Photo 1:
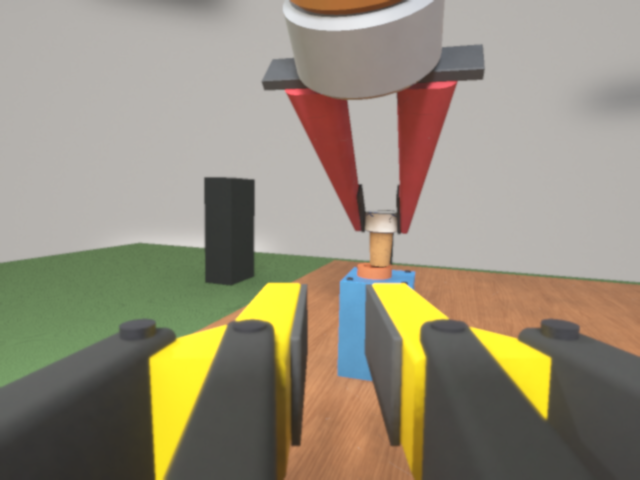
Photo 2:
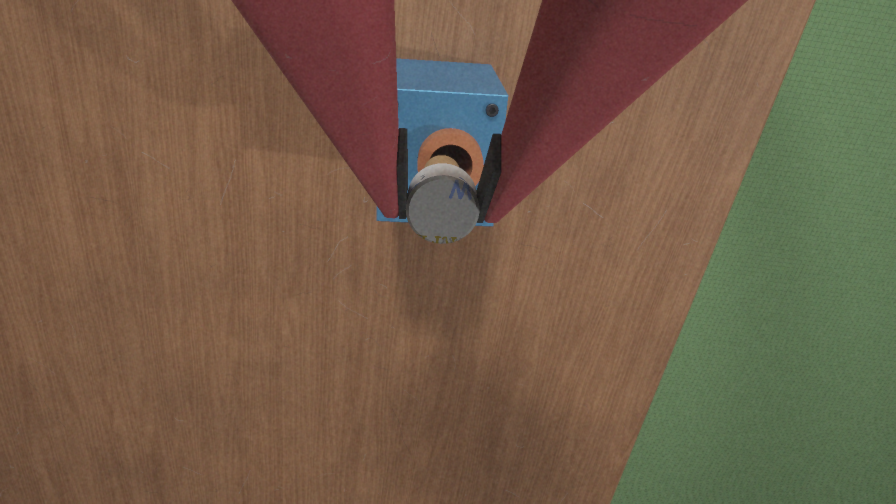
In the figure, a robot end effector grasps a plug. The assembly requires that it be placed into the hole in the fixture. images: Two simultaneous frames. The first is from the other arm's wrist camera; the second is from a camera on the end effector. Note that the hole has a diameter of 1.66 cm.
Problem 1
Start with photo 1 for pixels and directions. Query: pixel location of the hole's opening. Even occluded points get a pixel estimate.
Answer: x=374, y=266
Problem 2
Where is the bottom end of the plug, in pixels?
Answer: x=379, y=264
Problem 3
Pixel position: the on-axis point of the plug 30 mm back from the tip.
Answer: x=381, y=223
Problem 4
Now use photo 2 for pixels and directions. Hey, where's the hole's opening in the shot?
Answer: x=450, y=166
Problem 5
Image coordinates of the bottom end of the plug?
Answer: x=441, y=173
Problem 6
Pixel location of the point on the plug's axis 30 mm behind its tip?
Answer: x=442, y=202
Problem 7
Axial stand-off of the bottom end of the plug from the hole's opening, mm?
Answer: 1.1 mm
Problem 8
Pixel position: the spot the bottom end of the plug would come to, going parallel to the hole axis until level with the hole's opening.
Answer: x=441, y=172
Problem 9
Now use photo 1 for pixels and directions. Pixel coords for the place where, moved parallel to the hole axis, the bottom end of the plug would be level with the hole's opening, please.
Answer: x=379, y=265
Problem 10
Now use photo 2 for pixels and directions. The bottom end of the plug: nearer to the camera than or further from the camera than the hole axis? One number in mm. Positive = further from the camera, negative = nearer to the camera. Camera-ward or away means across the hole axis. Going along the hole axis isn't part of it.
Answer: 2.1
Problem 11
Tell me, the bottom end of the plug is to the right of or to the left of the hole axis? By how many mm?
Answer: left, 3.5 mm
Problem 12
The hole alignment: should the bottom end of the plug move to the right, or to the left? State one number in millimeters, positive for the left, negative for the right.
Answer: -3.5
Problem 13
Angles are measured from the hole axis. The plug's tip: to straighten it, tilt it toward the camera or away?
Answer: Toward, by 2°.
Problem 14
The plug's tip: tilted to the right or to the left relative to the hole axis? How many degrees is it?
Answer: 0 degrees
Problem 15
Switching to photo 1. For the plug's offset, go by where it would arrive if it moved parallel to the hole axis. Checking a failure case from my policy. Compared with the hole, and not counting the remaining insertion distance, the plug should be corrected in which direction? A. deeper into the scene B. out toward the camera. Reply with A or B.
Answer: B
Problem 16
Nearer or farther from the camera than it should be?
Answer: farther
